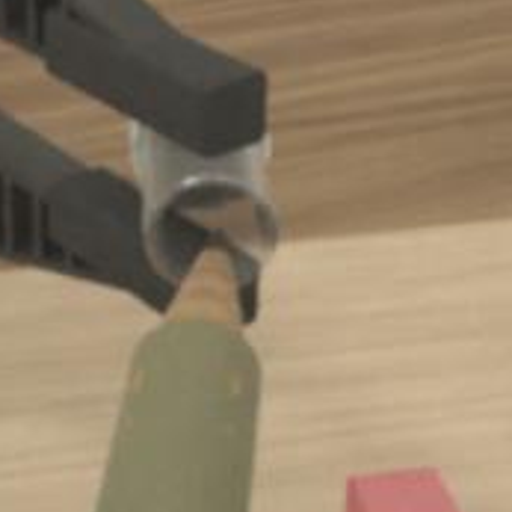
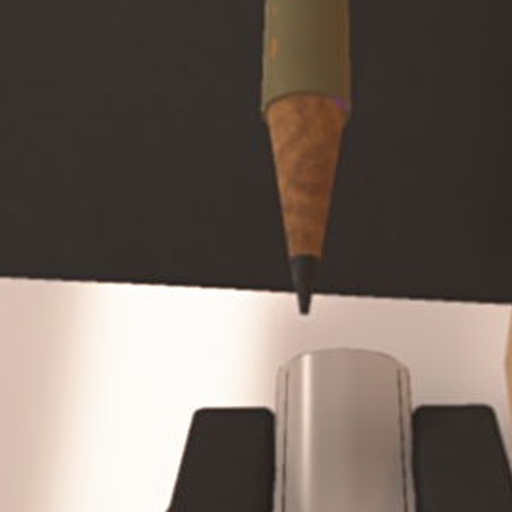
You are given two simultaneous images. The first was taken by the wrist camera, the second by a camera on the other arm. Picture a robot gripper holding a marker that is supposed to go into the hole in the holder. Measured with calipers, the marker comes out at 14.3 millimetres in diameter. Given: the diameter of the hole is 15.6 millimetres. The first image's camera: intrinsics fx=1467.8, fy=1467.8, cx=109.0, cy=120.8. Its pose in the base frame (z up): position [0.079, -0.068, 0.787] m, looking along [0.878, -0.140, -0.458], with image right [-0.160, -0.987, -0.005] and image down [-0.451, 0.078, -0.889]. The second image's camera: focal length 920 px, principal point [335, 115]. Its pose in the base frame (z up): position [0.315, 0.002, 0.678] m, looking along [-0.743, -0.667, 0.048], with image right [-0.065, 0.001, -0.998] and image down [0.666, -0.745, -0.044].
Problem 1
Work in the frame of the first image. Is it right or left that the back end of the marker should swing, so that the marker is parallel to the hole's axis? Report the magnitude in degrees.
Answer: right, 8.0°
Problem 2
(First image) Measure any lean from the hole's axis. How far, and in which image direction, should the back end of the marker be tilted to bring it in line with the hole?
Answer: 8.0° to the right
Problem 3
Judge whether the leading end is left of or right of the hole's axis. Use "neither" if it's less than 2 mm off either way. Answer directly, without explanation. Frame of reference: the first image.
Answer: neither
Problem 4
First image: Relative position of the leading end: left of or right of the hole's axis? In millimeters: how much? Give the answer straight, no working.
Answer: right, 1 mm
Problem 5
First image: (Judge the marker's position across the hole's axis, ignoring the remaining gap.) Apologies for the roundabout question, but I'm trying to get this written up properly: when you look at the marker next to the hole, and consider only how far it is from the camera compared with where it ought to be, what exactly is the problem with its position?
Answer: It's too close to the camera
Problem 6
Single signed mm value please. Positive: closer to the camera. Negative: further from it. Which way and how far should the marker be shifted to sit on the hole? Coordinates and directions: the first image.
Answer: -5
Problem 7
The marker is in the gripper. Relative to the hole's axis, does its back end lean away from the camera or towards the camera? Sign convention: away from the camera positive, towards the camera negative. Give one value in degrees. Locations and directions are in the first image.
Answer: -1.3
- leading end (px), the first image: [219, 234]
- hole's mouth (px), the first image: [211, 237]
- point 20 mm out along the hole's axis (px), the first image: [221, 312]
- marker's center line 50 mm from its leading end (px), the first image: [179, 469]
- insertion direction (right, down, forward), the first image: [0.00, -0.39, 0.92]
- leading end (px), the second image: [304, 313]
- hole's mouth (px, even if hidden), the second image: [342, 375]
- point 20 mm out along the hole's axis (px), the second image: [341, 247]
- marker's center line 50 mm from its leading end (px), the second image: [306, 29]
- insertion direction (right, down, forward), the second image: [0.01, 0.78, -0.63]
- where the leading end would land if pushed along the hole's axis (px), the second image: [303, 376]
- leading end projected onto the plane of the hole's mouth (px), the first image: [214, 201]
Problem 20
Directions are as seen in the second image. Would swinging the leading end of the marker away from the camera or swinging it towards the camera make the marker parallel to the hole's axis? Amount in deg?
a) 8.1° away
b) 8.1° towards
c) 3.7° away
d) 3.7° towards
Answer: b
